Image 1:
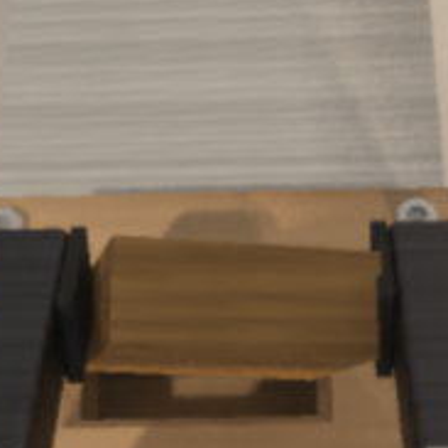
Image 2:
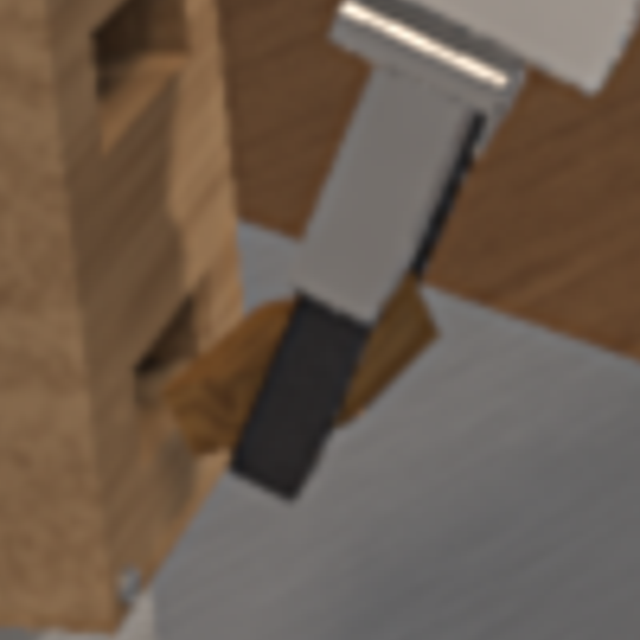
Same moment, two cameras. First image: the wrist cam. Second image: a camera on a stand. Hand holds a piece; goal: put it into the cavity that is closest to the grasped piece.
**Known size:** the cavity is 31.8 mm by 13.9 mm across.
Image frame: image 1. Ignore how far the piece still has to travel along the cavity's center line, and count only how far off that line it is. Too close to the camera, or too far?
Too far.
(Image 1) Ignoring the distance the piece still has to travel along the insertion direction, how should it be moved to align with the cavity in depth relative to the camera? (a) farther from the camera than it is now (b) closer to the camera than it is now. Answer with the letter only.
b
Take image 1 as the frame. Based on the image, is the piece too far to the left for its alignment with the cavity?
No
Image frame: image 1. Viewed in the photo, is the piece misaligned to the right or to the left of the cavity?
Right
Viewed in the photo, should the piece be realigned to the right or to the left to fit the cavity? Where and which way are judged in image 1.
Left
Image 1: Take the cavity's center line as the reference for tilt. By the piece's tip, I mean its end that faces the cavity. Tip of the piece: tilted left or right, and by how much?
Left by 10°
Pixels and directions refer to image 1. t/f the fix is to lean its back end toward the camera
false
